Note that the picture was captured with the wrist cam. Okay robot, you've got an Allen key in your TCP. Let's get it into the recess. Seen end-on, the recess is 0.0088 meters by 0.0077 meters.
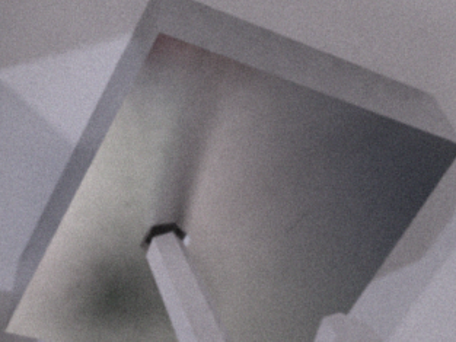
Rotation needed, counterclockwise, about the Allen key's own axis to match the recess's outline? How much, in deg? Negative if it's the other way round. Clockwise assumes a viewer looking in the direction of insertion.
-2
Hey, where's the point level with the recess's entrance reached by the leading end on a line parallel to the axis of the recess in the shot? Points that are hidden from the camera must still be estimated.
(164, 241)
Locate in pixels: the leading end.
(165, 248)
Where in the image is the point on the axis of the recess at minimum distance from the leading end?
(166, 248)
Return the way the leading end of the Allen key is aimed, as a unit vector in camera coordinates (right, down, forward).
[-0.38, -0.17, 0.91]
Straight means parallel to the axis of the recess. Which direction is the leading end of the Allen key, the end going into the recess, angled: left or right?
left
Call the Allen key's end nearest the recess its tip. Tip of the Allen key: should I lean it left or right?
Right.
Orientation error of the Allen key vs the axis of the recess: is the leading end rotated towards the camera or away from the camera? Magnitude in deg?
15 degrees away
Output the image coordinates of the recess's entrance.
(165, 241)
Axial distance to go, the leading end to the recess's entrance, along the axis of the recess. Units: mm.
2.3 mm
